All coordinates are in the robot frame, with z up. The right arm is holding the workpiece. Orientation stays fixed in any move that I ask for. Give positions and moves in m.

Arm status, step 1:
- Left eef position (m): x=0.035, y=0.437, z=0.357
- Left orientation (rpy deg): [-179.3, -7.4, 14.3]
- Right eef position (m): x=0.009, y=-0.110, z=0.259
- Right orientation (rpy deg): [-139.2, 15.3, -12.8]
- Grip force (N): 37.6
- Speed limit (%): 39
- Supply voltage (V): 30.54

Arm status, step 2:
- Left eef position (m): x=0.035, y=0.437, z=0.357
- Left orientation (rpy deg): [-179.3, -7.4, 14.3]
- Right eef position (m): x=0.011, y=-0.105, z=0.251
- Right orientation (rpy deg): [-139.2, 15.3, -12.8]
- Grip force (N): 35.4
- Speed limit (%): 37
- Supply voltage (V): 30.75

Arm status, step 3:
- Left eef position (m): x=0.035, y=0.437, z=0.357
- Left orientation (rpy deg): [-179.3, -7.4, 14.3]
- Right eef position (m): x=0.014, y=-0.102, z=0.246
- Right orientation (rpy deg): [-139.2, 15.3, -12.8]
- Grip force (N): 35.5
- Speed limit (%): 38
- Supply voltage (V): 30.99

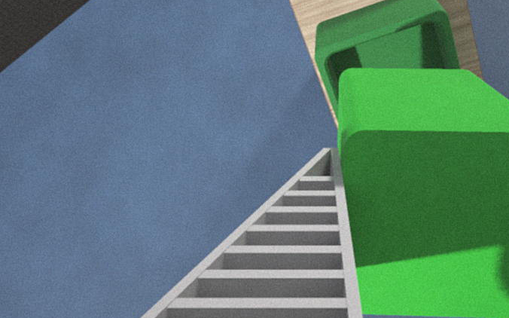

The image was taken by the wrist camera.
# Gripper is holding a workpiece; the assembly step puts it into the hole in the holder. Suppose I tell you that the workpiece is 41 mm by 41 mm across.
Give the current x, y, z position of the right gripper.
x=0.014, y=-0.102, z=0.246
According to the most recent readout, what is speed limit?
38%
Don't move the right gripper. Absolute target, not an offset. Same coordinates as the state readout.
x=0.014, y=-0.102, z=0.246
